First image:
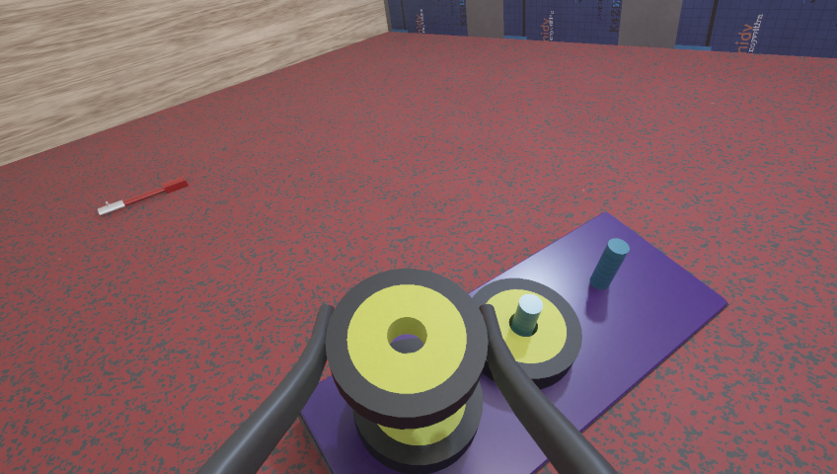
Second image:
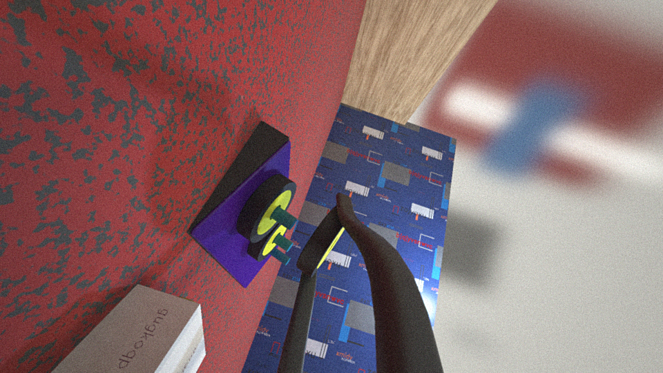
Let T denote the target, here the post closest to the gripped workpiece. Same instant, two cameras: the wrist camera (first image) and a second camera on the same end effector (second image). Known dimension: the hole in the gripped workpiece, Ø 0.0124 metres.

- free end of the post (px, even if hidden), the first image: [419, 377]
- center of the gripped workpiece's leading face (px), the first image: [407, 351]
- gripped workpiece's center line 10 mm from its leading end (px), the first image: [407, 337]
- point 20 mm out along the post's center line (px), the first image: [421, 349]
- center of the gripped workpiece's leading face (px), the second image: [318, 234]
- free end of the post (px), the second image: [293, 224]
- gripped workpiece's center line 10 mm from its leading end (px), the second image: [330, 243]
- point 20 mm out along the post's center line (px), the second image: [317, 240]
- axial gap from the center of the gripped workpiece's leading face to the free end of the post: 18.7 mm
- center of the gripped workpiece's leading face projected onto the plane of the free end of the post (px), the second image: [295, 219]
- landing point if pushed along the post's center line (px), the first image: [406, 377]
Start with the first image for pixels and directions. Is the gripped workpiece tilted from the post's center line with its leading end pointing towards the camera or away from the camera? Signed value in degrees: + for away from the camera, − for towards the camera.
4
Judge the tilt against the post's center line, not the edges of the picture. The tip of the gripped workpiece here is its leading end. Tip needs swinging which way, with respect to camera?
Toward the camera.
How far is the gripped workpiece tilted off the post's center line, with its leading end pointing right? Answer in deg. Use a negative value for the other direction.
1
